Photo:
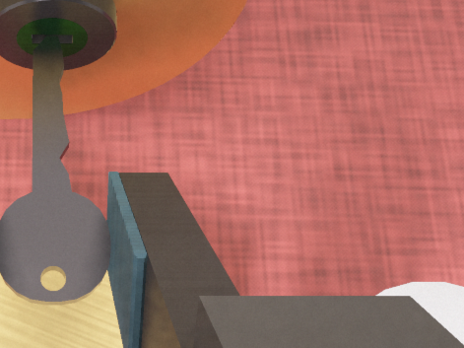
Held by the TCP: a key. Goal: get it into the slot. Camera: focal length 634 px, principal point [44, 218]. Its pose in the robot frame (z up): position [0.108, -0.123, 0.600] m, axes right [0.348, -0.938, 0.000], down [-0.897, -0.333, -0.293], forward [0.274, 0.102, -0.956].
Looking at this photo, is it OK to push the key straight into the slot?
Yes. It's lined up and straight, so guide it straight in.
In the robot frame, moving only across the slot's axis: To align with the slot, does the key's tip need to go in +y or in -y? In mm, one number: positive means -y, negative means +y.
0.0
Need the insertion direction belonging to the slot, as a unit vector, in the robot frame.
[0.94, 0.35, 0.00]
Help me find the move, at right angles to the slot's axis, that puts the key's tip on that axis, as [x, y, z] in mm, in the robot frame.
[0.0, 0.0, 0.0]
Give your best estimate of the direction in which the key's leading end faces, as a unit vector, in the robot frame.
[0.94, 0.35, 0.00]
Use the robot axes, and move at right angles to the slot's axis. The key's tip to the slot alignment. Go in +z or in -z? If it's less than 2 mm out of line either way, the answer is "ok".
ok
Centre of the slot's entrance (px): [52, 39]
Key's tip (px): [52, 39]
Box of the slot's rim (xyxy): [31, 34, 72, 43]
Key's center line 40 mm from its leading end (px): [53, 256]
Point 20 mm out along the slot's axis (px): [52, 141]
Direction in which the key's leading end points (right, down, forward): [0.00, -0.96, 0.29]
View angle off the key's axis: 57.2°
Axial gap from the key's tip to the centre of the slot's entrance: 0.2 mm
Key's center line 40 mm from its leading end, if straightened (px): [52, 256]
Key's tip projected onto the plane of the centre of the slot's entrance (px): [52, 39]
